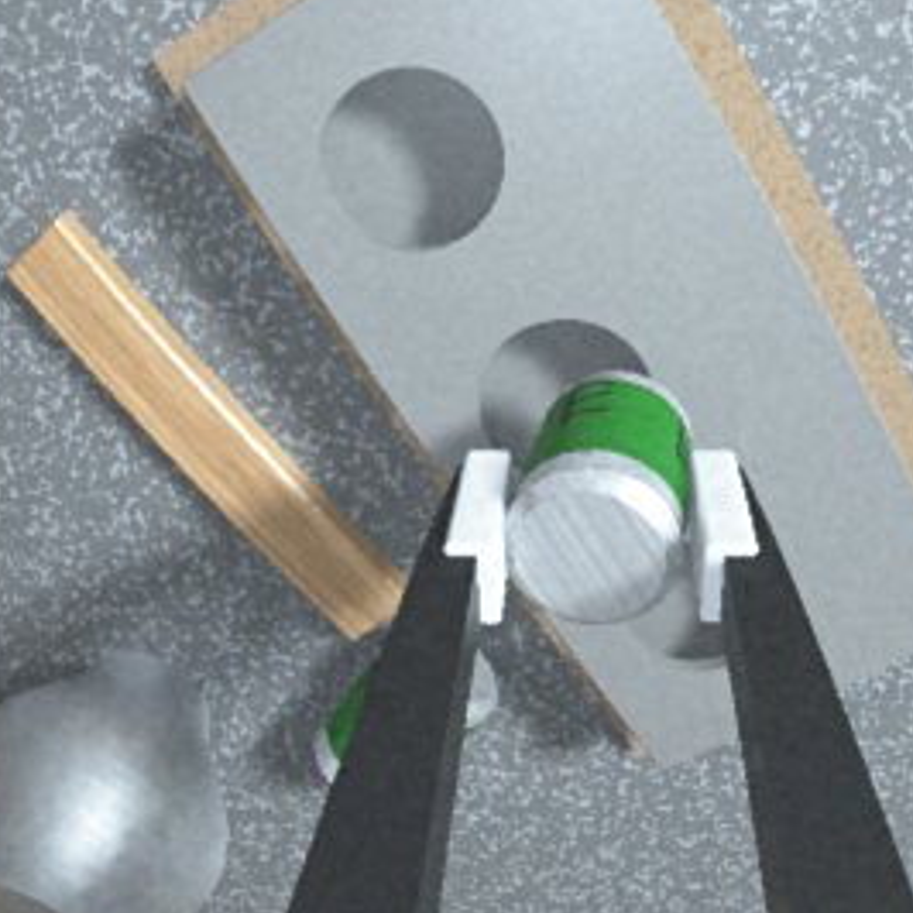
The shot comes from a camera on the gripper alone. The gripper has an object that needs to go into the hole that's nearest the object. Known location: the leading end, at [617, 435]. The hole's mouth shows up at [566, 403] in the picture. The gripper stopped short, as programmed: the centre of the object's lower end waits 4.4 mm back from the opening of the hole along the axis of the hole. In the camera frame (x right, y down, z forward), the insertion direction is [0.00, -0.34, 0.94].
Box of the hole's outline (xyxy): [477, 319, 654, 482]
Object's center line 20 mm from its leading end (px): [603, 497]
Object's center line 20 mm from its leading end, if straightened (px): [620, 496]
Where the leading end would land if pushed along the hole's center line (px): [617, 423]

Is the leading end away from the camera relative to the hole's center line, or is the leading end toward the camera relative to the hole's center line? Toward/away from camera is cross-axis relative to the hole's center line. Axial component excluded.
Away

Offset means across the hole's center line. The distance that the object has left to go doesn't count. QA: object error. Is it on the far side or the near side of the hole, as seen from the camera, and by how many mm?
Far side, 3 mm

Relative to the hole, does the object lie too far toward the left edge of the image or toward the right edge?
It lies too far toward the right edge.

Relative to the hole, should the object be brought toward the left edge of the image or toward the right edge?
It should be brought toward the left edge.

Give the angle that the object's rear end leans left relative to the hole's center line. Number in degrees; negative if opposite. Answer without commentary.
7

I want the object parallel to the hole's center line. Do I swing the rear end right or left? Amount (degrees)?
7° right
